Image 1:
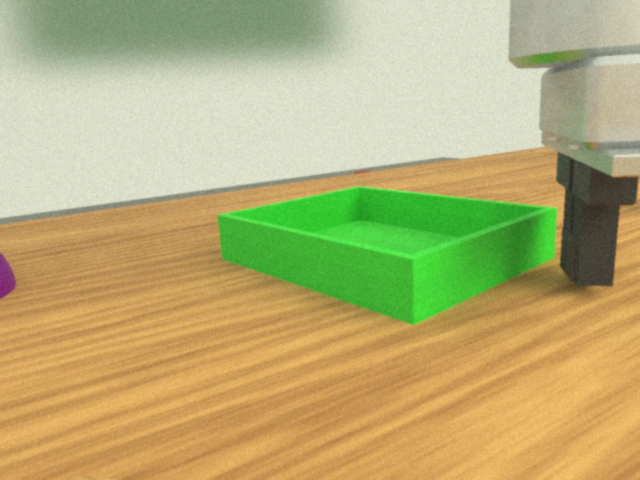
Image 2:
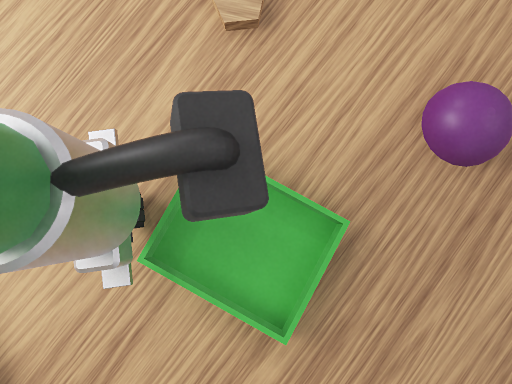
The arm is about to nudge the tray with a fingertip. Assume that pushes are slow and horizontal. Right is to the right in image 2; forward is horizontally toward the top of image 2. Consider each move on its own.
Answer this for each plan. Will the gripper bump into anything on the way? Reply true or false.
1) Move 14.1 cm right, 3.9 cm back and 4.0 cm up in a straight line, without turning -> true
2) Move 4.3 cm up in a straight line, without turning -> false
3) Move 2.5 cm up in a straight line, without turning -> false
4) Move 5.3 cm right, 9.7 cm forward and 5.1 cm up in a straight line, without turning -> false
